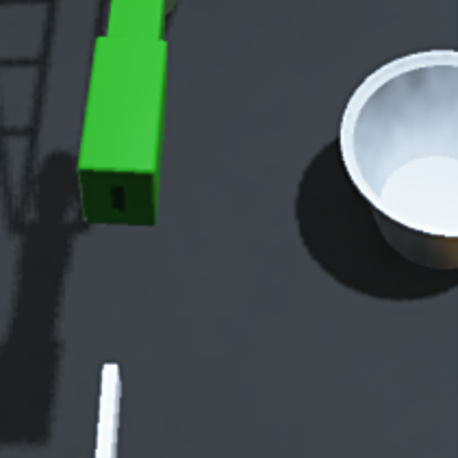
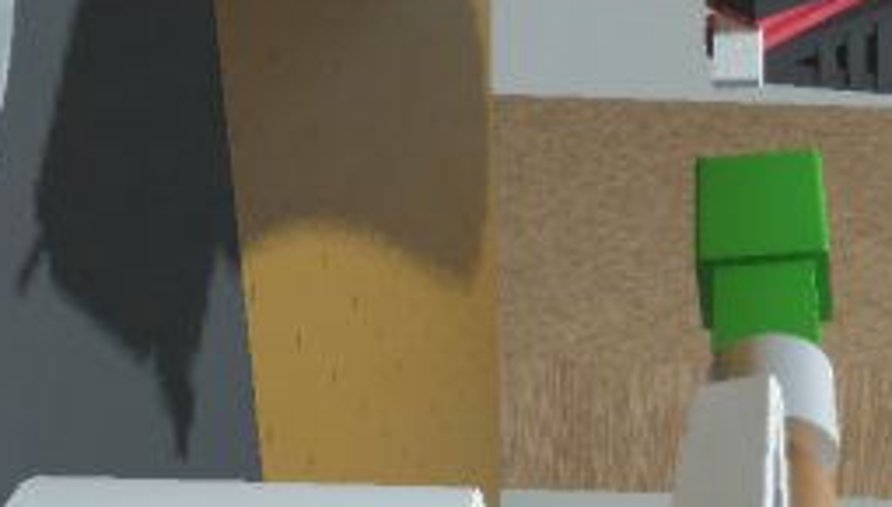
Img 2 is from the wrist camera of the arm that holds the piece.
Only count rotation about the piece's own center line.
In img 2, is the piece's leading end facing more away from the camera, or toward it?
Away
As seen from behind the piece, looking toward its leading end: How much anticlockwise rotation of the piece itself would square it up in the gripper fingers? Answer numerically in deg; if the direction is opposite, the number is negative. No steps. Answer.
+10
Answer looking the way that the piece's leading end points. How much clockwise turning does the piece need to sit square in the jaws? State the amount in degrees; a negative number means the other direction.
-10
